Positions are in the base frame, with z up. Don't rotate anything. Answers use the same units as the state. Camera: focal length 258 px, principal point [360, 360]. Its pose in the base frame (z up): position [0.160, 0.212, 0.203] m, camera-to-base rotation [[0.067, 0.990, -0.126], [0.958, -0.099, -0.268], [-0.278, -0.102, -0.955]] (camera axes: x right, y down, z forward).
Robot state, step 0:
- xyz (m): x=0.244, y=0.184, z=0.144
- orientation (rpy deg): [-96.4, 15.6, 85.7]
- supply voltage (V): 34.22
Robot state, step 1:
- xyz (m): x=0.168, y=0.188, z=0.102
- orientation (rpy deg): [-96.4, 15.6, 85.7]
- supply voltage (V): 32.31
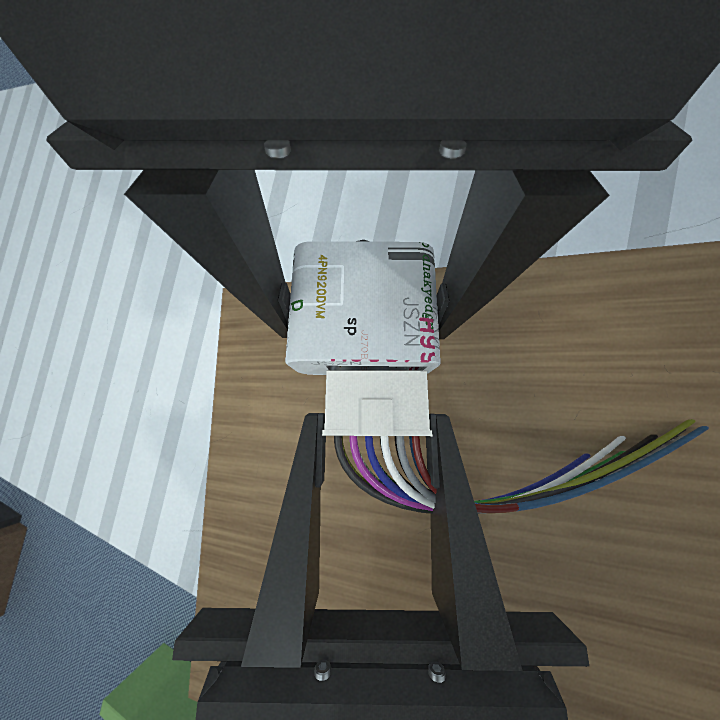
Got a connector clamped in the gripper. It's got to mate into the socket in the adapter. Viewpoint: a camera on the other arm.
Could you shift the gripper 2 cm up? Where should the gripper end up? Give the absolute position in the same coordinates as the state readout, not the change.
x=0.168, y=0.188, z=0.122
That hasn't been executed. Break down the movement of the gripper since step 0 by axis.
x=-0.076, y=0.004, z=-0.042
